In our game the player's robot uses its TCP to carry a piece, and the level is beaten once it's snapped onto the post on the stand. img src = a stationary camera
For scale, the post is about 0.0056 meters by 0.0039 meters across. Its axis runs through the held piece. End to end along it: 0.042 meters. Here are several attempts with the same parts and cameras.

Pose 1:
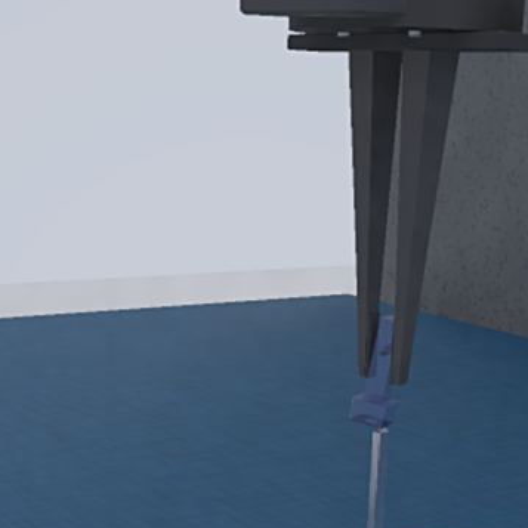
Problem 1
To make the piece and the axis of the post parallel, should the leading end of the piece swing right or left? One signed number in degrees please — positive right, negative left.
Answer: 9
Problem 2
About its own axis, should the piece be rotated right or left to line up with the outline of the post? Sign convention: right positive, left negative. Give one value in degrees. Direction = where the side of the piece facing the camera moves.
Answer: -23
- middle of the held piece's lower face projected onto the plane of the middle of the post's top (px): (371, 428)

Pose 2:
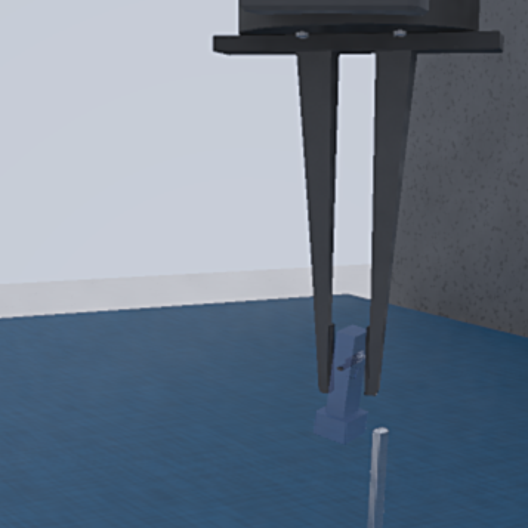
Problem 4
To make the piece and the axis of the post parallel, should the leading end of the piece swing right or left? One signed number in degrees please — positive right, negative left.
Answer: 5
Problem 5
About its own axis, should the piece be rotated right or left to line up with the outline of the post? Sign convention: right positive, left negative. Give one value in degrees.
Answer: -14
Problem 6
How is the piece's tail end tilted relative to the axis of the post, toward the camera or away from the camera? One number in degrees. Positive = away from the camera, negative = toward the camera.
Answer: -9
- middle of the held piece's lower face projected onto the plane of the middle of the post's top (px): (338, 437)

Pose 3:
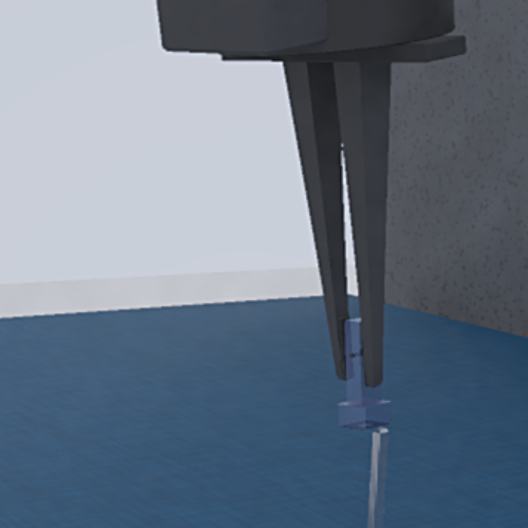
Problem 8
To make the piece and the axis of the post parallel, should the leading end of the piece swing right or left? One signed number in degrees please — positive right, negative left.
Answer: -5
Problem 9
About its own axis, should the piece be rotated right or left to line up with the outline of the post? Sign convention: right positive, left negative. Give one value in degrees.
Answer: 0
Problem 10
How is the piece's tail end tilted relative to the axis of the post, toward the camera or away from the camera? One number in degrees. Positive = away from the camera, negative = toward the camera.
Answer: 4
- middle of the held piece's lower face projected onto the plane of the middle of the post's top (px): (365, 428)

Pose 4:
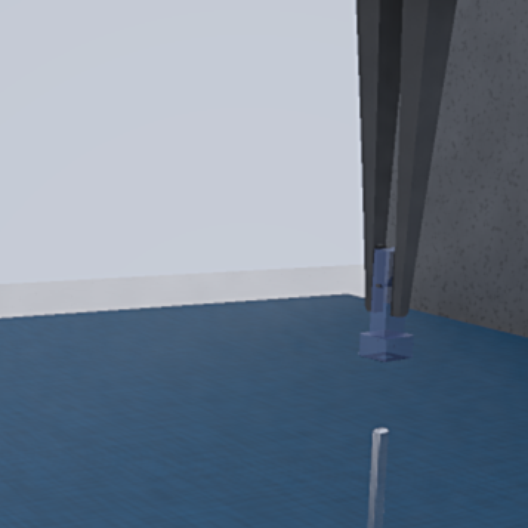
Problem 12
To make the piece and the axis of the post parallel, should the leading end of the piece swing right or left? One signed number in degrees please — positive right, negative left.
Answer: 0
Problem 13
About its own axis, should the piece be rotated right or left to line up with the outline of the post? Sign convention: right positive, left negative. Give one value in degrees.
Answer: 0
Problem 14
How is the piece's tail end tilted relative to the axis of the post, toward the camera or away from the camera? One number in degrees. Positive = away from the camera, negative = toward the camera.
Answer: 0
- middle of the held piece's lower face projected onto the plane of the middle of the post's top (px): (381, 428)

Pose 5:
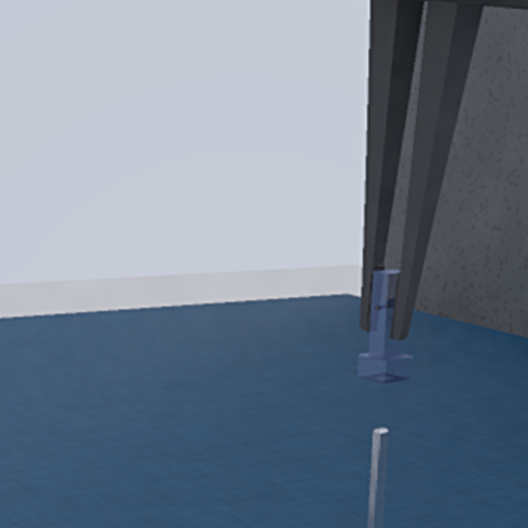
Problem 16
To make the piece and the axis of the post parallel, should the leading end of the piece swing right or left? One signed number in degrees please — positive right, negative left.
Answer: 0
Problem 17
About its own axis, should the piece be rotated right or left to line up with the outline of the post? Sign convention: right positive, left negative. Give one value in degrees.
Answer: 0
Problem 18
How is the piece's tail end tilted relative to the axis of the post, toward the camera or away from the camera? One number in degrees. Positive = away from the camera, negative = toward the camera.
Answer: 0
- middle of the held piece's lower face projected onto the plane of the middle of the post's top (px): (381, 428)

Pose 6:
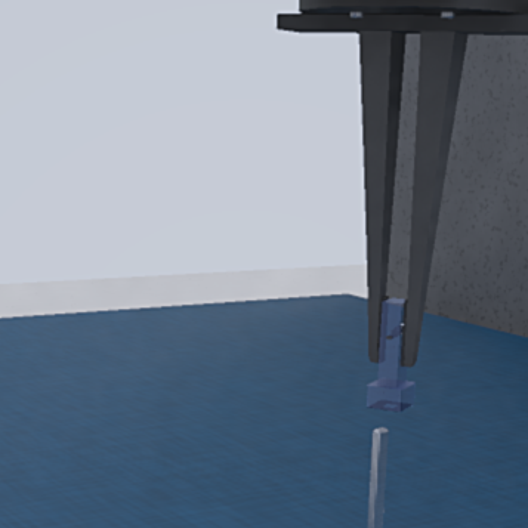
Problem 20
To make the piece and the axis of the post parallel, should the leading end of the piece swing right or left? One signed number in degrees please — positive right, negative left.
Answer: 0
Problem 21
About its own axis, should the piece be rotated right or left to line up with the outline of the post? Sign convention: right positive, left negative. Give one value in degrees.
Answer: -22
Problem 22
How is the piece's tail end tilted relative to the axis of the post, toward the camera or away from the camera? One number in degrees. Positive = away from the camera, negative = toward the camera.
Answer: 0
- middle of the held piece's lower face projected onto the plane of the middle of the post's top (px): (388, 429)
